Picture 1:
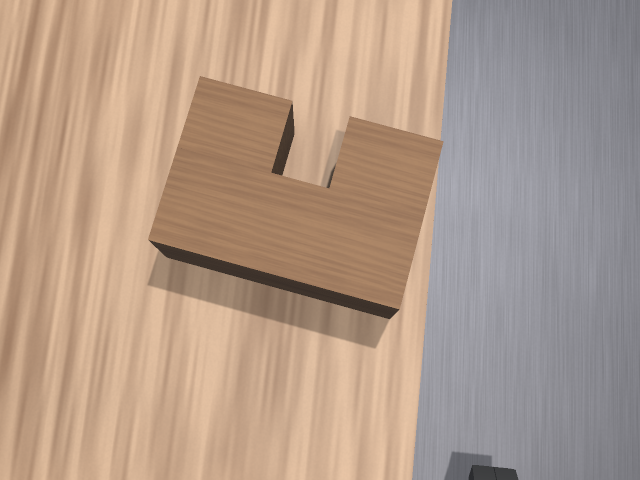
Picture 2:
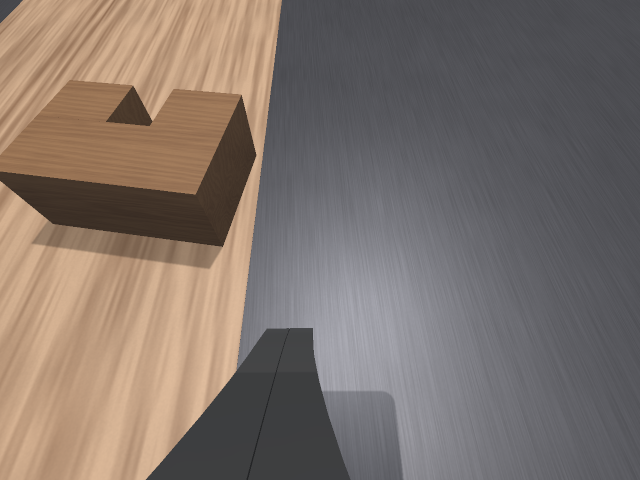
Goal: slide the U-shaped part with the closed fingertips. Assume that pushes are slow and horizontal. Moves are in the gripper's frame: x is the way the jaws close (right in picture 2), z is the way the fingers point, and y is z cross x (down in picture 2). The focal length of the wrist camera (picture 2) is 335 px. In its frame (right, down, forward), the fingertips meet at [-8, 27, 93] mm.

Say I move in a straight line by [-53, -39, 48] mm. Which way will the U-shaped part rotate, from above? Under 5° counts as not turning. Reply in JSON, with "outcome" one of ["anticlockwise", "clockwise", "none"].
{"outcome": "anticlockwise"}

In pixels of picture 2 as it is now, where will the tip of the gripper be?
[156, 173]

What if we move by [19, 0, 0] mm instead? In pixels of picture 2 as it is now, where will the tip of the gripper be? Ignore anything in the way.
[357, 335]

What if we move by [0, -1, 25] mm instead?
[297, 290]

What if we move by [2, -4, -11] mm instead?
[295, 346]

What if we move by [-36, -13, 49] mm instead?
[212, 238]
